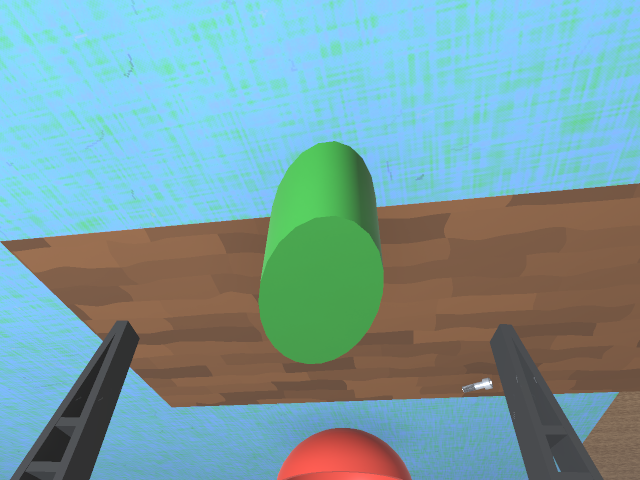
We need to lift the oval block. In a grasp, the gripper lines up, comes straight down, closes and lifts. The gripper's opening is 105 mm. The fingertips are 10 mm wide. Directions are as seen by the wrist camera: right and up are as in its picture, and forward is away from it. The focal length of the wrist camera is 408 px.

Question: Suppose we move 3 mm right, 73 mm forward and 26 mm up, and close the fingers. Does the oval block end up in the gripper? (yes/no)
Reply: yes
